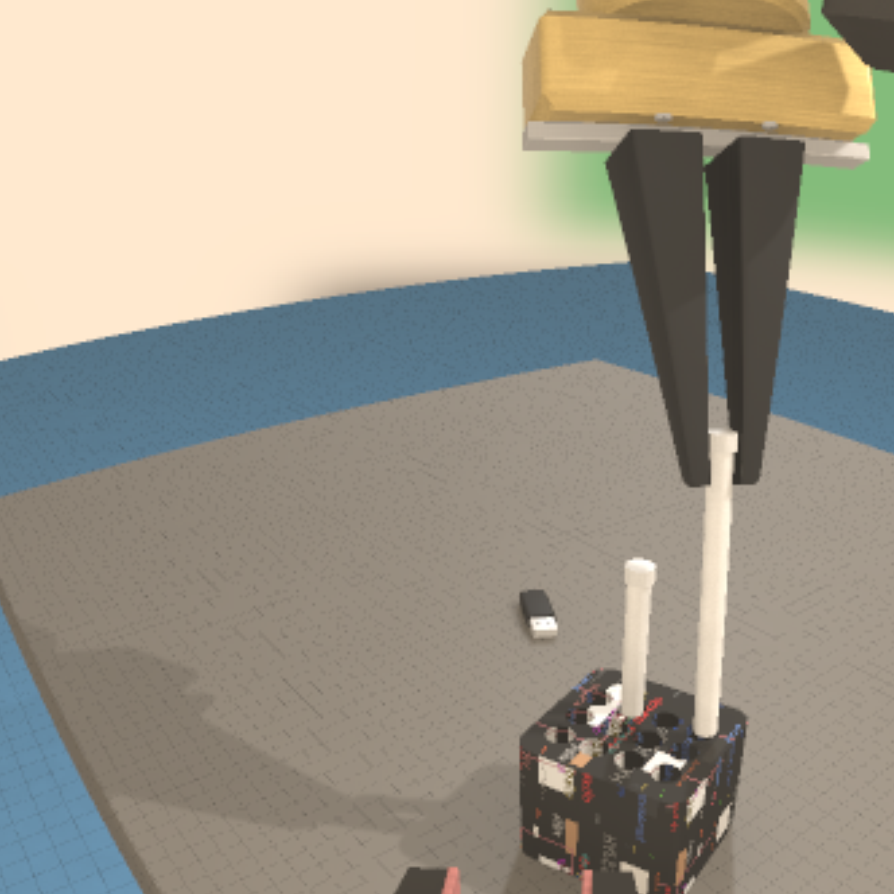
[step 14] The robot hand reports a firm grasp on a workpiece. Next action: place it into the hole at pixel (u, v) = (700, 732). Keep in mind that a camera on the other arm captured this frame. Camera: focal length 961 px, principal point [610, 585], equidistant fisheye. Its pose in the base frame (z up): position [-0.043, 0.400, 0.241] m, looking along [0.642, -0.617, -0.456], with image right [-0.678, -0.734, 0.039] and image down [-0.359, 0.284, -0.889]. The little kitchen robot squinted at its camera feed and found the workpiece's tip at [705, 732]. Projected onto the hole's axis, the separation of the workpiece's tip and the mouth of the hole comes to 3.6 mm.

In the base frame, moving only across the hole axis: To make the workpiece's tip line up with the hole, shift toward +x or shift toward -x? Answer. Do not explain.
+x

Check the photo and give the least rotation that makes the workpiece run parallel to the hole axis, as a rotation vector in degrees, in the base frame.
[-4, -7, 0]

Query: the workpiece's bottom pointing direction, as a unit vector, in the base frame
[-0.11, 0.07, -0.99]

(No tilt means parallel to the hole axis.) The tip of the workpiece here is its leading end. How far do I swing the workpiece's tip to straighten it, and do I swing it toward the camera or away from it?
7°, away from the camera

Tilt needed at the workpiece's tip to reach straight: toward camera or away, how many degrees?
Away, 7°

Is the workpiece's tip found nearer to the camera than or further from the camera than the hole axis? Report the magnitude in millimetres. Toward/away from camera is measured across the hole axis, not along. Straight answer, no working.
nearer, 4.7 mm

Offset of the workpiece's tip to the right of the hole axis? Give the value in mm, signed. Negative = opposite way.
1.7

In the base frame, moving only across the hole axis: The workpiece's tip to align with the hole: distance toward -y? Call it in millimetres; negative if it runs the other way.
2.6

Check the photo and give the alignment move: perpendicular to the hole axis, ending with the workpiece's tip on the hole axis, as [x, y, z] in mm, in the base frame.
[4.3, -2.6, 0.0]
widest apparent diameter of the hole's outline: 29 px
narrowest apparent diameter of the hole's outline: 17 px
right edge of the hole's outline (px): [714, 733]
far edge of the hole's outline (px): [701, 723]
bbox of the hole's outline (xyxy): [685, 723, 714, 740]
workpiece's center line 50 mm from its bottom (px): [713, 592]
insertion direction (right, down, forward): [-0.04, 0.89, 0.46]
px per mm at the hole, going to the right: 2.9
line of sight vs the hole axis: 55°
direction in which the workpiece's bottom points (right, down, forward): [-0.02, 0.94, 0.33]
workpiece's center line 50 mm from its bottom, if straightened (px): [719, 601]
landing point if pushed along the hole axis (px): [704, 740]
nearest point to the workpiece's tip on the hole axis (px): [700, 723]
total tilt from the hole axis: 8°
